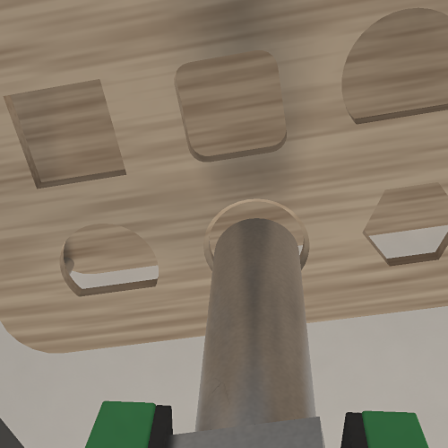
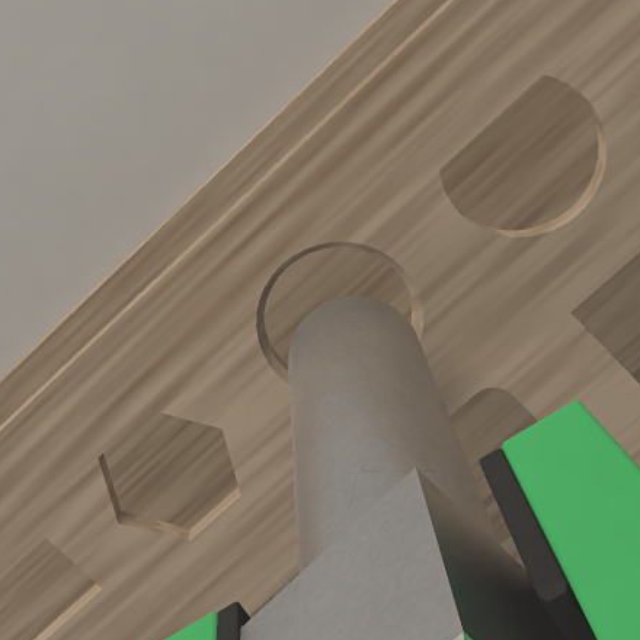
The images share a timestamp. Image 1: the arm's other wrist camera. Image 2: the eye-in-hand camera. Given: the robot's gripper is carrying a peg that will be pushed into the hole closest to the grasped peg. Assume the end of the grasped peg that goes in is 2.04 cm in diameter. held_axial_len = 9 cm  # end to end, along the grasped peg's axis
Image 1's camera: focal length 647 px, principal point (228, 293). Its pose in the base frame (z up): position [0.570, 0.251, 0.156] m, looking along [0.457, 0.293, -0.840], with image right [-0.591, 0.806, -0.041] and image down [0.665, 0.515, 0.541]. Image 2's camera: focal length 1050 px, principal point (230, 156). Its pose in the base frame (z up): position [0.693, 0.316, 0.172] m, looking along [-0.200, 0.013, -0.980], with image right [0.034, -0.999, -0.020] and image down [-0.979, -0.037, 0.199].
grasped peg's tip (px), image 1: (256, 256)
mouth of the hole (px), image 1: (256, 247)
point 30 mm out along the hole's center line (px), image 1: (255, 314)
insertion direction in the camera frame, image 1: [0.04, -0.54, 0.84]
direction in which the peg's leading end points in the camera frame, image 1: [0.04, -0.56, 0.83]
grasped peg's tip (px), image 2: (354, 359)
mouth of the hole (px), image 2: (339, 322)
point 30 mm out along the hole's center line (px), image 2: (358, 401)
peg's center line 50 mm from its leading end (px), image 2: (392, 534)
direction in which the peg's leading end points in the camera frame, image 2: [0.04, -0.18, 0.98]
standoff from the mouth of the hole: 10 mm
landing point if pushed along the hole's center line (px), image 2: (349, 336)
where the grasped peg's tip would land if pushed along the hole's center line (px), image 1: (256, 237)
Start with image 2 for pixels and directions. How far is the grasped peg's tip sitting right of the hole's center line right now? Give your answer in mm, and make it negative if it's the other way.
1
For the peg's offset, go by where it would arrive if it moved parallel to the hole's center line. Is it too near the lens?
No
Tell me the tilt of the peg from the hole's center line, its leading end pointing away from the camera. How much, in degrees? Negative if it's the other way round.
1
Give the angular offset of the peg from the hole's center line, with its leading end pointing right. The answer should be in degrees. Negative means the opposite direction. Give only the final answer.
1
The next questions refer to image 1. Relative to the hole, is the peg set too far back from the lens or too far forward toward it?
Too far forward toward the lens, 3 mm.
